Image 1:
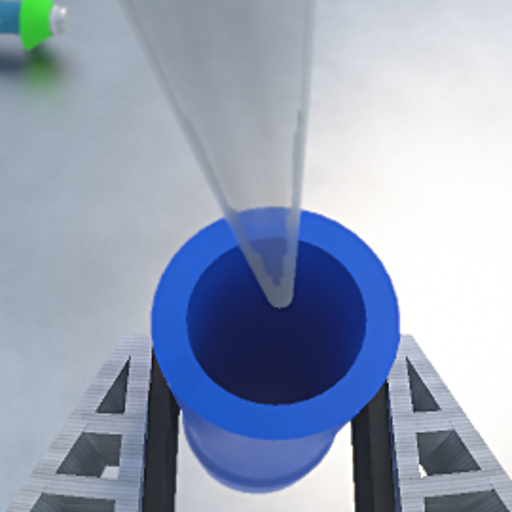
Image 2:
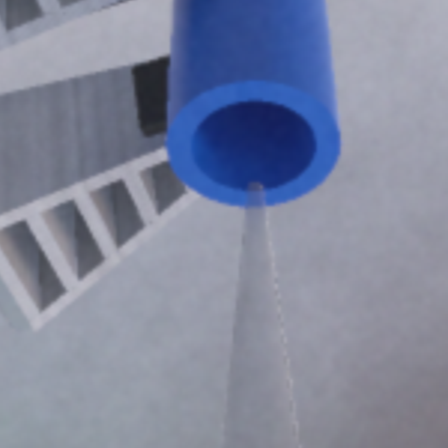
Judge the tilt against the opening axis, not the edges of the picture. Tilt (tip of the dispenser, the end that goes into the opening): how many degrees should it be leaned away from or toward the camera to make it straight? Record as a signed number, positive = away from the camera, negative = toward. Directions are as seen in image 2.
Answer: -6°
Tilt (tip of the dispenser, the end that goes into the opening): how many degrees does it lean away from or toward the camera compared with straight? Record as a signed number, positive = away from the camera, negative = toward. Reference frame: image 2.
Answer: 6°
